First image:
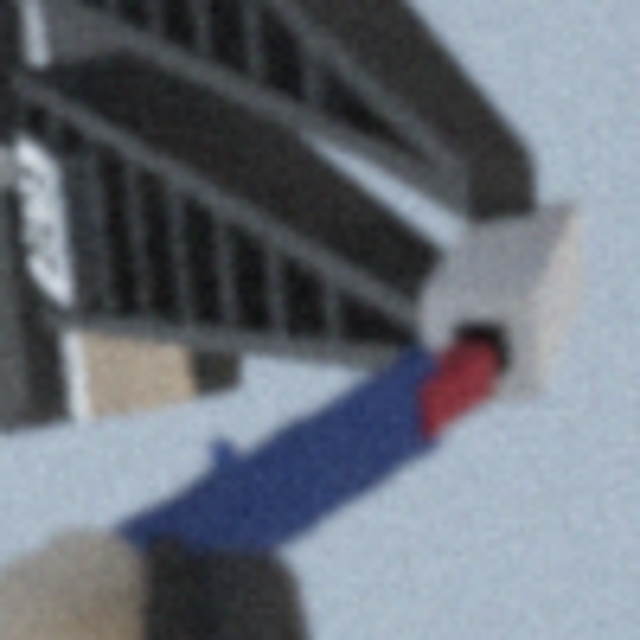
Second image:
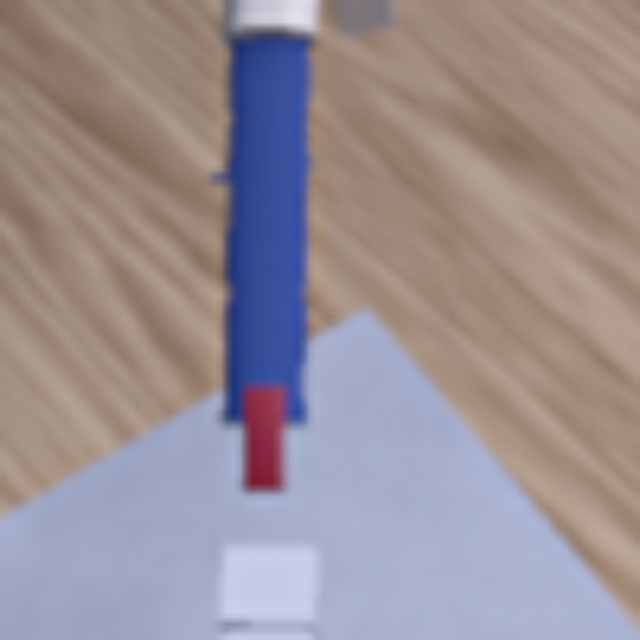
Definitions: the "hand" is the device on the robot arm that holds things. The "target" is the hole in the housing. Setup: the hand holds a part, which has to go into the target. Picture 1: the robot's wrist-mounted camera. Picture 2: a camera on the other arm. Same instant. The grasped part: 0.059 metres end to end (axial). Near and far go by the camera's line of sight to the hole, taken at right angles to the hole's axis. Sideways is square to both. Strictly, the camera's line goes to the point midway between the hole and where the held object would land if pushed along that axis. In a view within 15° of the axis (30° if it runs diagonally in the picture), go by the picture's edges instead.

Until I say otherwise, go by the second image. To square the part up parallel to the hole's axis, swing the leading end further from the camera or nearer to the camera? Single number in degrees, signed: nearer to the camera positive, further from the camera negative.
20
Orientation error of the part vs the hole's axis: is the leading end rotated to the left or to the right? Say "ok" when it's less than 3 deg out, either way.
ok
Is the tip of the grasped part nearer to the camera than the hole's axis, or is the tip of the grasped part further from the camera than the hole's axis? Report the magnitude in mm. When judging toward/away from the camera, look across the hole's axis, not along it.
1 mm further
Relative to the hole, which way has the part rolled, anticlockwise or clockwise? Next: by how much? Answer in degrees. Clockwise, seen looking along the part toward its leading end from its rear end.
Can't tell exactly from this view: probably between 20 deg clockwise and 9 deg anticlockwise. I'd look again from closer, or from another side.
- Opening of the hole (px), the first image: (480, 349)
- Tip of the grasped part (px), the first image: (471, 370)
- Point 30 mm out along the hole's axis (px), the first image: (394, 517)
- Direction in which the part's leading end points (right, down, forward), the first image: [0.59, -0.33, 0.74]
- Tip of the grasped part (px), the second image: (263, 491)
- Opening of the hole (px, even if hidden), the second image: (271, 564)
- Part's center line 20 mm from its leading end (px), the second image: (266, 261)
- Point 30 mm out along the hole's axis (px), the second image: (281, 259)
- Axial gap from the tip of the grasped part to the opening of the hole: 7 mm
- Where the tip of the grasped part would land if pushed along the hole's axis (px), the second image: (261, 567)
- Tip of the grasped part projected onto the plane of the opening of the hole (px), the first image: (489, 336)
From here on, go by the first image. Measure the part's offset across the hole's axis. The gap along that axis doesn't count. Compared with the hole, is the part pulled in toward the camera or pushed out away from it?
Pulled in
